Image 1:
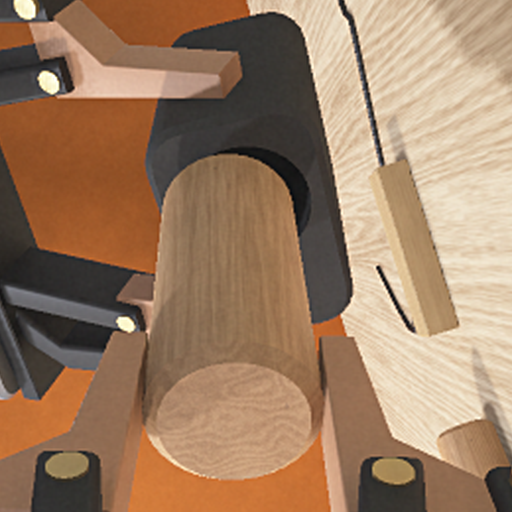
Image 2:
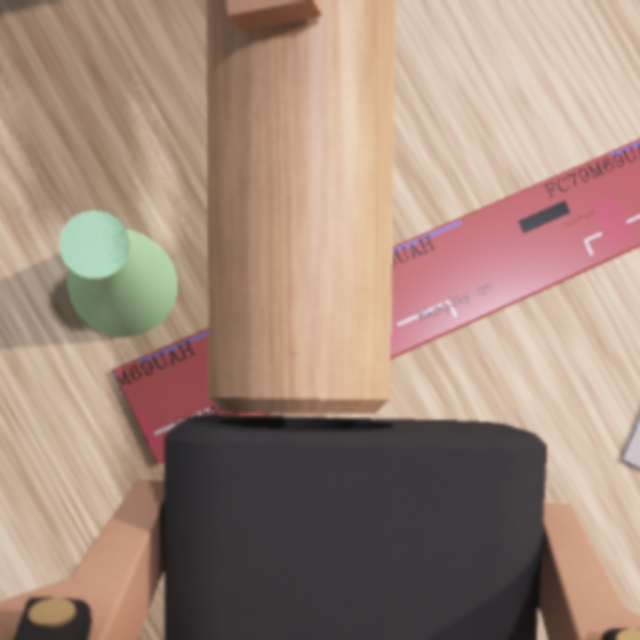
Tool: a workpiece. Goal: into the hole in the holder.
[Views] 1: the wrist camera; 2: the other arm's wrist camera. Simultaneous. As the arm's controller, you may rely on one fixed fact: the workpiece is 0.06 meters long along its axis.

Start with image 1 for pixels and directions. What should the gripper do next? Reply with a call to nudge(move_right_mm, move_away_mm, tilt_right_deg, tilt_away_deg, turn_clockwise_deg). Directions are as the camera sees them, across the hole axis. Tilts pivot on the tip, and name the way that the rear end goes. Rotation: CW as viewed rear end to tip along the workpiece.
nudge(3.6, 0.0, -2, 1, 0)
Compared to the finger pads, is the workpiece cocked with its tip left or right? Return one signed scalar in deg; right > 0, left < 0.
-2
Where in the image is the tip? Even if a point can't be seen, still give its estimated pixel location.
(227,209)
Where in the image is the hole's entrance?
(247,205)
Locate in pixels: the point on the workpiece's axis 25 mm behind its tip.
(229,280)
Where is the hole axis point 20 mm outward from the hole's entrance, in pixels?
(246,262)
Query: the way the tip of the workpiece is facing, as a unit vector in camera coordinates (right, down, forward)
[-0.04, -0.55, 0.83]
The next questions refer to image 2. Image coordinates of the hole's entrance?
(306,423)
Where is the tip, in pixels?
(299,412)
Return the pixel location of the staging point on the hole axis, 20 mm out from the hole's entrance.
(309,278)
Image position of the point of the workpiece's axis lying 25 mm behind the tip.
(300,225)
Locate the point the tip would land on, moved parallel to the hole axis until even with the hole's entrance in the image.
(299,424)
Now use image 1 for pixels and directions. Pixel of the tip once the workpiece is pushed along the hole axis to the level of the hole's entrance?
(228,205)
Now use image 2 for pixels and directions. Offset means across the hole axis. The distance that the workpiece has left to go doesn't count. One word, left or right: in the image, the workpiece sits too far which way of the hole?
left
